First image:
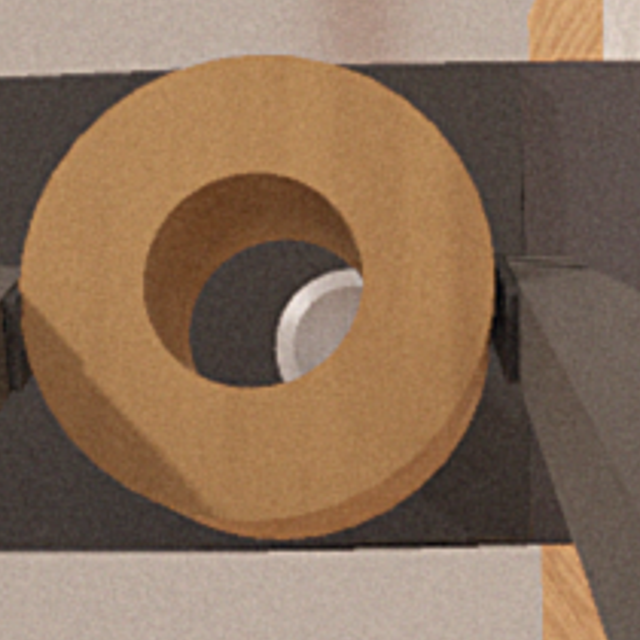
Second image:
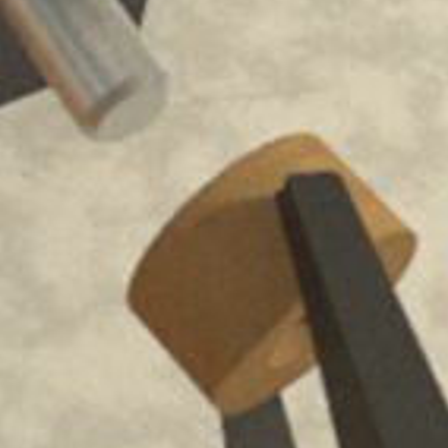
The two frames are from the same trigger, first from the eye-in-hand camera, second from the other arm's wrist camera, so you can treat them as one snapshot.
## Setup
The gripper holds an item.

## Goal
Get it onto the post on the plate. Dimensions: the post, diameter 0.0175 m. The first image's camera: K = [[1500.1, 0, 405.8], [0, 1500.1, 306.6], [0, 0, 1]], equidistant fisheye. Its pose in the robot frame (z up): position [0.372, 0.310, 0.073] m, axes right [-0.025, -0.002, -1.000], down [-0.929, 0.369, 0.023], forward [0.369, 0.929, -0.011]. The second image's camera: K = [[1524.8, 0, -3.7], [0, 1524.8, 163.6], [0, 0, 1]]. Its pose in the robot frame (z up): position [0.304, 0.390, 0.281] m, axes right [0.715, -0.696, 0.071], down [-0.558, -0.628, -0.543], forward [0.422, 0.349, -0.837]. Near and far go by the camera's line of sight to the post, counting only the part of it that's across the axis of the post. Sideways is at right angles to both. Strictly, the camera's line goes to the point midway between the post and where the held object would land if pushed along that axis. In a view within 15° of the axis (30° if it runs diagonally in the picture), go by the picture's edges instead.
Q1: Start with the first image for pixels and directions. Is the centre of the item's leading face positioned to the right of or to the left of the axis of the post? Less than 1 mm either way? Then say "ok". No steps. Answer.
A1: Left
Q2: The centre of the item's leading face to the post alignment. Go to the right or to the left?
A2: Right
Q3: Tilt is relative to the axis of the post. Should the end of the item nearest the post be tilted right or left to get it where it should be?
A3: left
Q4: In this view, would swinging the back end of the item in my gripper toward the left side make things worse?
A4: Yes
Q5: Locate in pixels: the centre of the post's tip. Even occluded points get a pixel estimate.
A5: (353, 345)
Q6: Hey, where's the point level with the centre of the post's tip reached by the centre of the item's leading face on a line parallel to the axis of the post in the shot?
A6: (300, 350)
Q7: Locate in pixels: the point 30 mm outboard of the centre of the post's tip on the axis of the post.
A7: (344, 322)
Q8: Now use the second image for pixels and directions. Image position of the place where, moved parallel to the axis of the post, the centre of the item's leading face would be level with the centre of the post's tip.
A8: (135, 95)
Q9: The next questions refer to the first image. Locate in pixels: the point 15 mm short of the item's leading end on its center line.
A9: (261, 295)
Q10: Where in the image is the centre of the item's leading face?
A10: (282, 331)
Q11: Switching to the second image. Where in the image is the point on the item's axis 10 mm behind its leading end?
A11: (268, 272)
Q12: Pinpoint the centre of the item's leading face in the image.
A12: (225, 225)
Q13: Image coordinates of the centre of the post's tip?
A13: (133, 115)
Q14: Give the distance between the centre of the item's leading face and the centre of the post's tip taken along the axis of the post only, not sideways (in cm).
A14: 2.69
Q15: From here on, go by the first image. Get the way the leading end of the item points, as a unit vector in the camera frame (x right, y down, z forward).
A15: [0.04, 0.22, 0.97]
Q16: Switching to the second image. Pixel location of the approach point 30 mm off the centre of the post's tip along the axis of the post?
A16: (231, 259)
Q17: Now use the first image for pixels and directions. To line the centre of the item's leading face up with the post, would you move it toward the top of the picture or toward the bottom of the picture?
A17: Up
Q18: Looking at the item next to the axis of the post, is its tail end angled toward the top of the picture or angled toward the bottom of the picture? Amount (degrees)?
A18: 7.4 degrees up
